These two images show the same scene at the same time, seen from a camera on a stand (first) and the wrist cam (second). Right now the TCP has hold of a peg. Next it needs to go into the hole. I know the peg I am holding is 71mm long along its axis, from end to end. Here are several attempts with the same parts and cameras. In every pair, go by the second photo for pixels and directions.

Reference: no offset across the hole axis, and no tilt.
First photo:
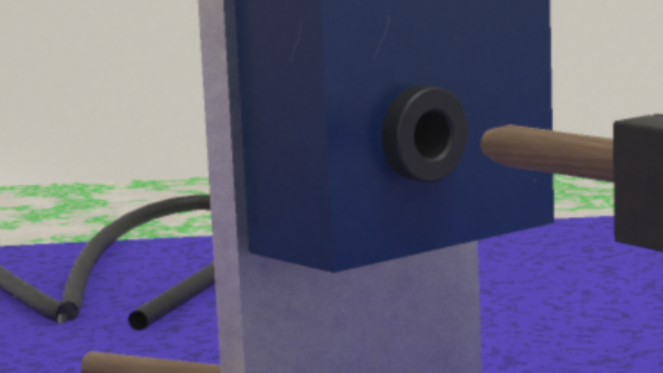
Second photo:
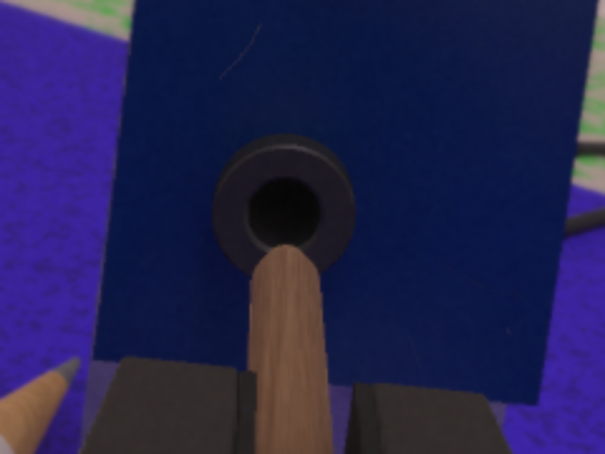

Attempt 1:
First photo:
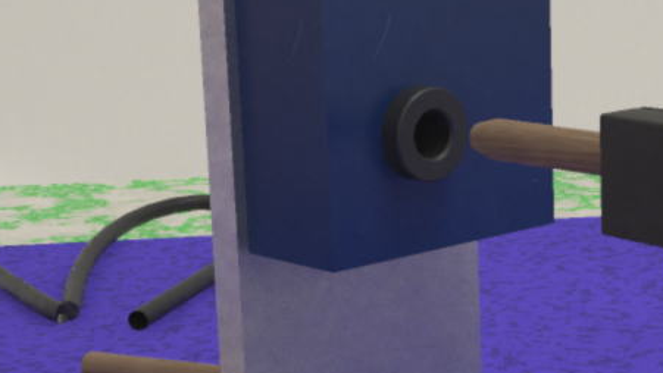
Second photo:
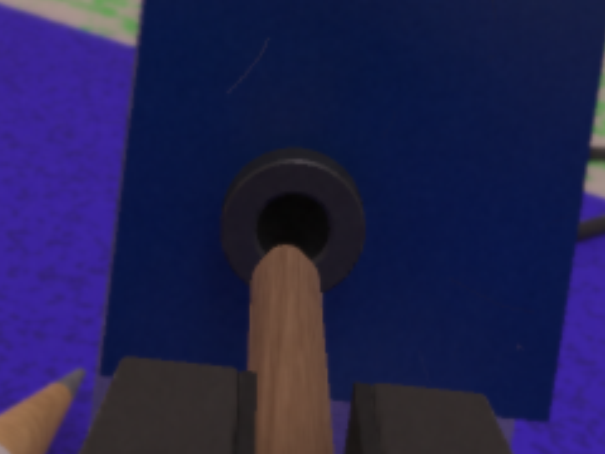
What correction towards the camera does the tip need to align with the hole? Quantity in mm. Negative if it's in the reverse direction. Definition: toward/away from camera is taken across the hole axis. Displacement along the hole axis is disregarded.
-1.4
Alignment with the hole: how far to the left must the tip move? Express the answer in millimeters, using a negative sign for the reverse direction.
-1.1
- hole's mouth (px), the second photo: [293, 231]
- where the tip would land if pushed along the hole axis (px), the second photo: [284, 221]

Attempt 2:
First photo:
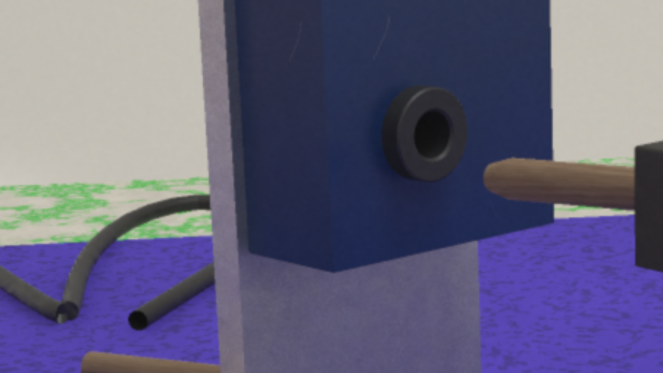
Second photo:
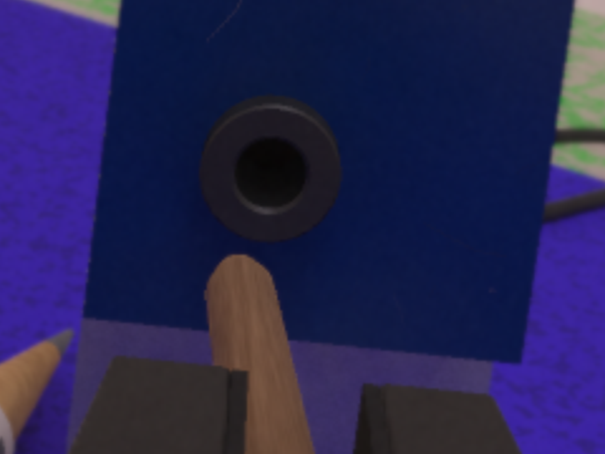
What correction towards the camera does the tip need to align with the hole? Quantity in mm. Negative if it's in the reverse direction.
5.4
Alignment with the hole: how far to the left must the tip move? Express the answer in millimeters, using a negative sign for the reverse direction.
-3.5
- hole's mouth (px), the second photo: [270, 175]
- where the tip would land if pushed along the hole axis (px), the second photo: [241, 214]

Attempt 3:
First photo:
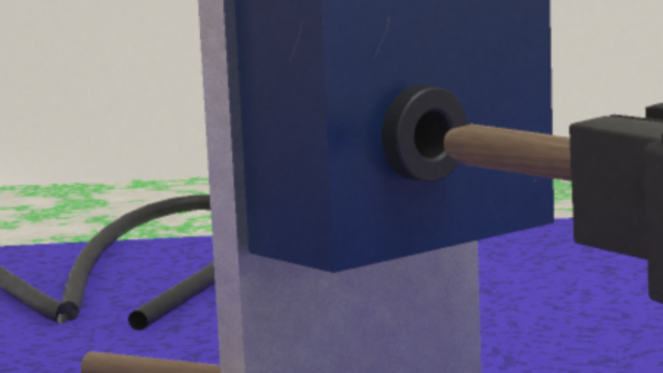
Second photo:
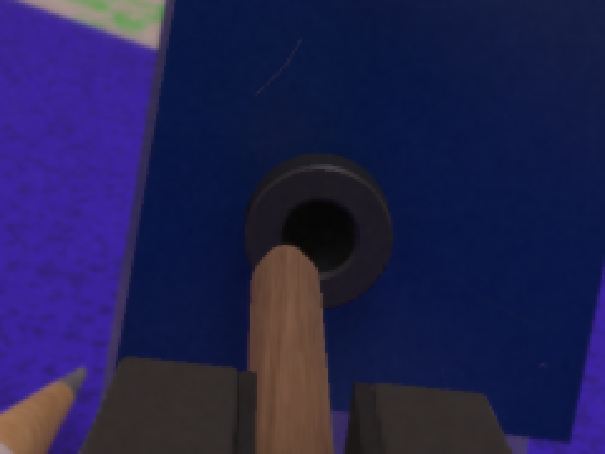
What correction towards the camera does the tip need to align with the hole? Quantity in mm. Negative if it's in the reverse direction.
-1.1
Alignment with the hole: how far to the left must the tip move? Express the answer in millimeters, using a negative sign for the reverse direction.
-4.2
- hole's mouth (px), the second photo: [318, 238]
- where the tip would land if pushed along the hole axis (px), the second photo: [284, 232]
